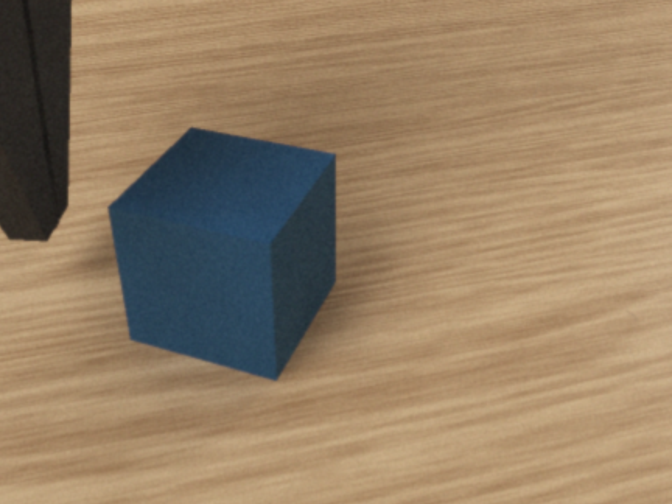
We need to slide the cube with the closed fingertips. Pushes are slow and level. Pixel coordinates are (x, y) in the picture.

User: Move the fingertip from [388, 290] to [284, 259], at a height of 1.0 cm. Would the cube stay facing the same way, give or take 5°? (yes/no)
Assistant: no

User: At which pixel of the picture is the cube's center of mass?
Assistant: [231, 248]

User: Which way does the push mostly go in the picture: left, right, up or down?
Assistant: left
